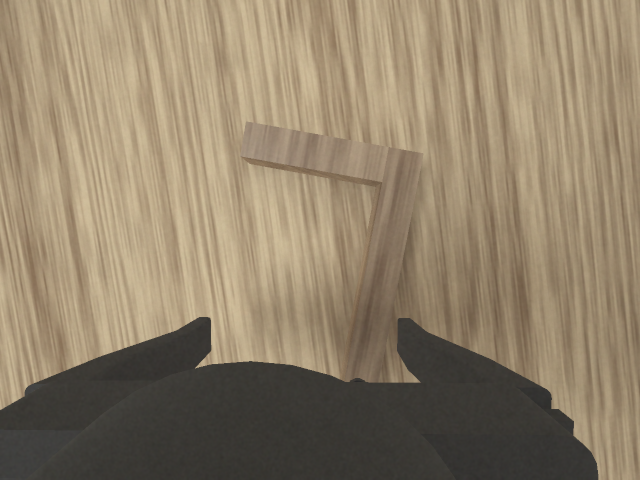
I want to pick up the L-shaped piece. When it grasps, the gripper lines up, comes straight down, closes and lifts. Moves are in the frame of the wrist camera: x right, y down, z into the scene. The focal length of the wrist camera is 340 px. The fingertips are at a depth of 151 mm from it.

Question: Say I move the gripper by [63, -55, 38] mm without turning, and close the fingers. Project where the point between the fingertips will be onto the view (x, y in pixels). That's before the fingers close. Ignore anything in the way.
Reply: [419, 217]

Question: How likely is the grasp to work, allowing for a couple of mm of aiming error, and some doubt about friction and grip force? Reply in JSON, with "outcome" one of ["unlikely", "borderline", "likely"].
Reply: {"outcome": "likely"}

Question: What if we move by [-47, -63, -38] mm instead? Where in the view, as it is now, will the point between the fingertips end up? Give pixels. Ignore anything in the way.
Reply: [159, 177]

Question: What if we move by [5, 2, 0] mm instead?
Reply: [314, 338]

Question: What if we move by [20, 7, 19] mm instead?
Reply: [344, 338]

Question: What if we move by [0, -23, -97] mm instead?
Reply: [275, 360]

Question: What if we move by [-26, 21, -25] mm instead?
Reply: [232, 410]

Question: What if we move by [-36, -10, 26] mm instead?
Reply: [236, 301]
